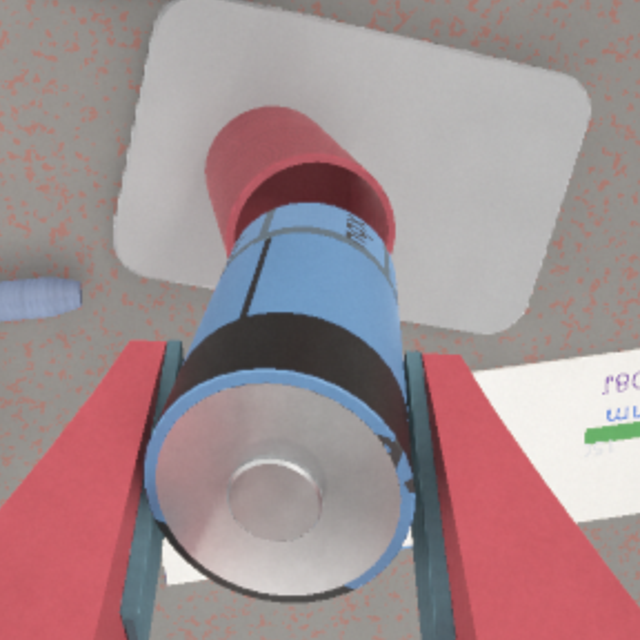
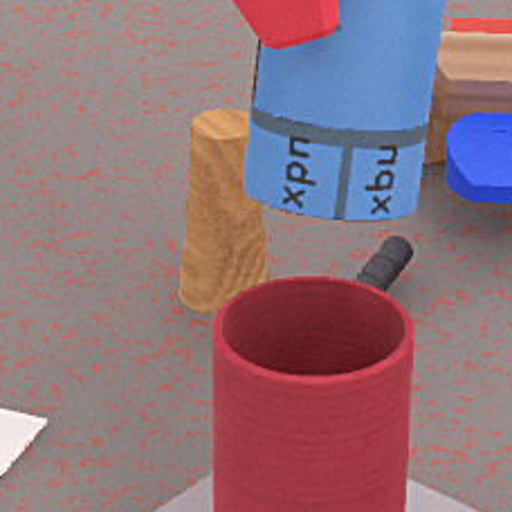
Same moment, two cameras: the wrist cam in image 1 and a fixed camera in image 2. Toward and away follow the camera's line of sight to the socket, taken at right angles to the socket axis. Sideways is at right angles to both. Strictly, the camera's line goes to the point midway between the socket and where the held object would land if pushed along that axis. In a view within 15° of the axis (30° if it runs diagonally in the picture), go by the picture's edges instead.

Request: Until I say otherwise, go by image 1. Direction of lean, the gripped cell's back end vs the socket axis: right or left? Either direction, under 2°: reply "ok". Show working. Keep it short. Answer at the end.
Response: Leading end at (310, 282)
50 mm back along its center line: (275, 494)
If it were straight, that would be at (418, 488)
The difference has a component of 127.5 px left
At about 10.53 px/mm, that's 127.5 / 10.53 = 12.1 mm
Its back end leans asin(12.1 / 50) = 14° that way, so its leading end points right
Final answer: Left
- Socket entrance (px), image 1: (311, 238)
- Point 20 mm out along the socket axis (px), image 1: (338, 282)
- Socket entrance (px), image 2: (313, 326)
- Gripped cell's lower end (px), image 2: (328, 198)
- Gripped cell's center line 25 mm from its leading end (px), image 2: (350, 28)
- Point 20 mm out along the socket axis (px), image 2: (315, 209)
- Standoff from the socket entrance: 19.7 mm
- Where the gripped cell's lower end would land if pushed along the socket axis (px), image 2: (326, 312)
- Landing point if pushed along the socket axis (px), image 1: (287, 239)
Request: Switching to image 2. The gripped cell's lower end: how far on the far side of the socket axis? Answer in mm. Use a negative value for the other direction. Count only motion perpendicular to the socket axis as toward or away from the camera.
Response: 4.0
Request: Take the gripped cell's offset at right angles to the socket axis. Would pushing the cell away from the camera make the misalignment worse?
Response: Yes
